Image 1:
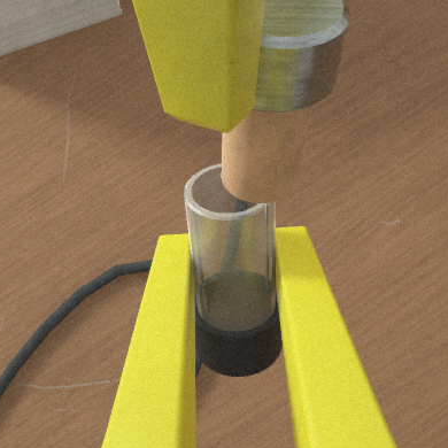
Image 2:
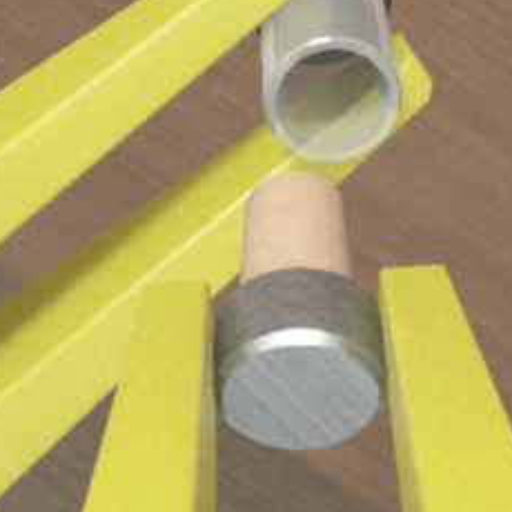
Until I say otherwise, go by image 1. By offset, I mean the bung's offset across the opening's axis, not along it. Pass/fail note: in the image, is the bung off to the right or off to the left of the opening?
Off to the right

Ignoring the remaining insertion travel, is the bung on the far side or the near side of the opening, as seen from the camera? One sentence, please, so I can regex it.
It is on the near side.

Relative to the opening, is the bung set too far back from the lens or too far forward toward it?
Too far forward toward the lens, 9.3 mm.

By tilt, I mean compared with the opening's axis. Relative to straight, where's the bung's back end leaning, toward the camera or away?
It's leaning toward the camera.

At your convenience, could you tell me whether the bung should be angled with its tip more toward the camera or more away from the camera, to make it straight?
Toward

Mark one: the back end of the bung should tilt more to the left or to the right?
left

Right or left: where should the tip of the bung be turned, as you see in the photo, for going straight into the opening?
right

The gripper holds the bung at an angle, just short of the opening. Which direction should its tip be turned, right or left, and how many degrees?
Right, 6 degrees
